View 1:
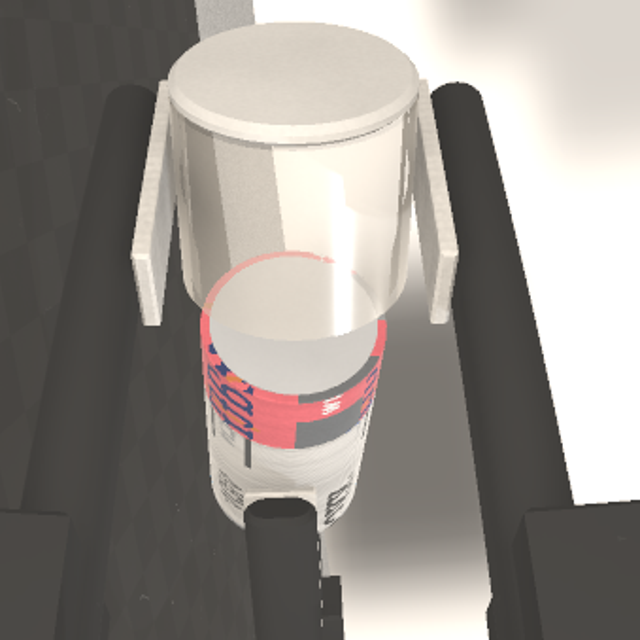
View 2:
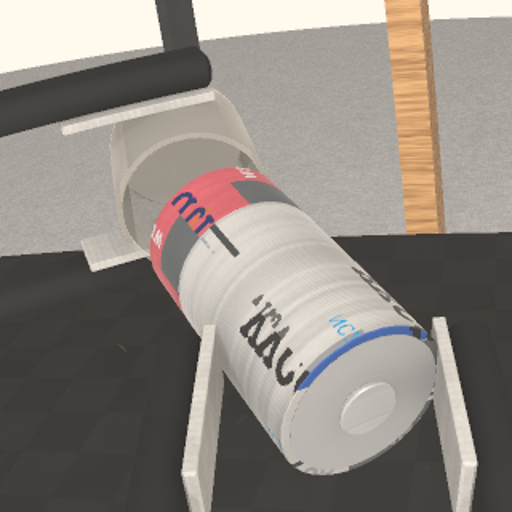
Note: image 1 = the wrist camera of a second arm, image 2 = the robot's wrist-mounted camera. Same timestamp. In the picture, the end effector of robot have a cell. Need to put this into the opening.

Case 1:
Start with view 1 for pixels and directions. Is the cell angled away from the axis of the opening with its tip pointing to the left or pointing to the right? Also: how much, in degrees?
right, 2°
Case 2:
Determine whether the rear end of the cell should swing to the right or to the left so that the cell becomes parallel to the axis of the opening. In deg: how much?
right, 2°
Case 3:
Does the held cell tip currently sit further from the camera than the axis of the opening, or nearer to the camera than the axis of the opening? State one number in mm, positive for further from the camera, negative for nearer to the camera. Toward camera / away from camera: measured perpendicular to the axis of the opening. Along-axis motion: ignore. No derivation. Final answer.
3.4
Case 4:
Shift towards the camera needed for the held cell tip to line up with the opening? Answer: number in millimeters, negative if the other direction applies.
3.4
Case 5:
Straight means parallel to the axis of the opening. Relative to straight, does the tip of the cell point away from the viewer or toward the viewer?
toward
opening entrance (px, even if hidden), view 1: (295, 266)
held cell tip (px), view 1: (293, 322)
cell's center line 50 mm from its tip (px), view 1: (285, 452)
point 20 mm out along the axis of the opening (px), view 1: (295, 356)
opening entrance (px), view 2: (194, 203)
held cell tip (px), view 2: (218, 233)
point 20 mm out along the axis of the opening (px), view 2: (206, 247)
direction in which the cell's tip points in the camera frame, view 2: [-0.52, -0.60, 0.61]
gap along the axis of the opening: 14.9 mm
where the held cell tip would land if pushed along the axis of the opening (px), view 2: (208, 202)
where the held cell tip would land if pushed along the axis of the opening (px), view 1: (293, 254)
